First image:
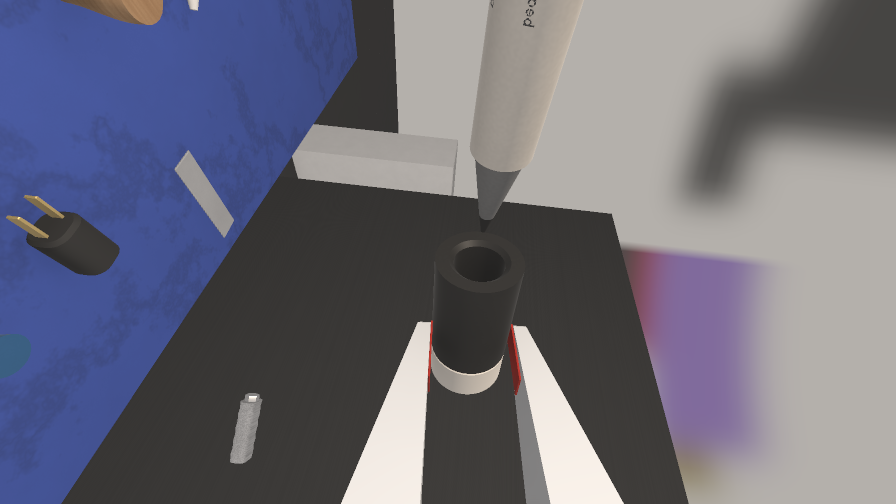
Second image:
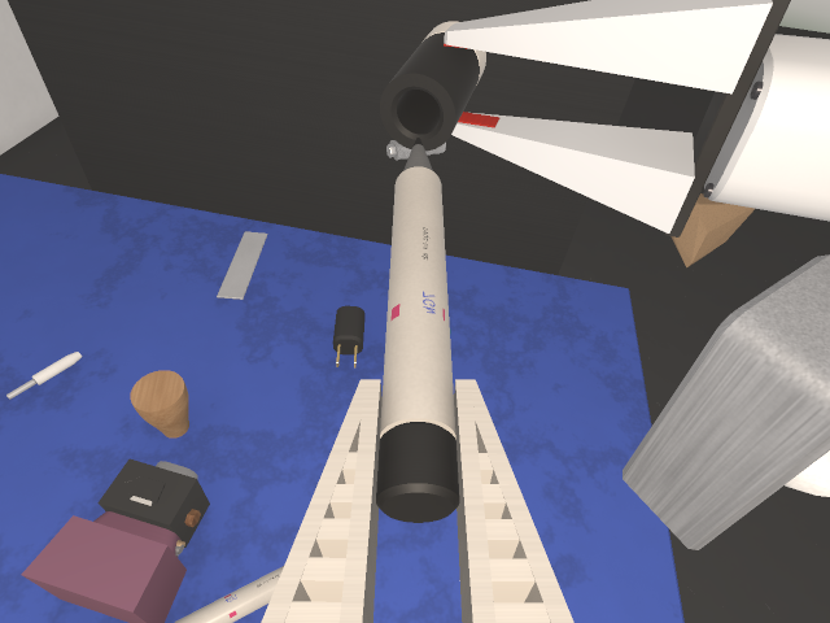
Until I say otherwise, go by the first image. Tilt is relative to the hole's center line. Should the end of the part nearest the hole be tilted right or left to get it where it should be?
right

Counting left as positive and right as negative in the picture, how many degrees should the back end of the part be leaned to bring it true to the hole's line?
3°

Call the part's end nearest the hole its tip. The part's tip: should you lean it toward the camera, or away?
toward

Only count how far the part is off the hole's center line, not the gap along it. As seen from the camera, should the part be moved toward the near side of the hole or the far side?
far

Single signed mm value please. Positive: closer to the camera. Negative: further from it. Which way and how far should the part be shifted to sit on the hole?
-4.9

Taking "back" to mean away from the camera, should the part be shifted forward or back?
back
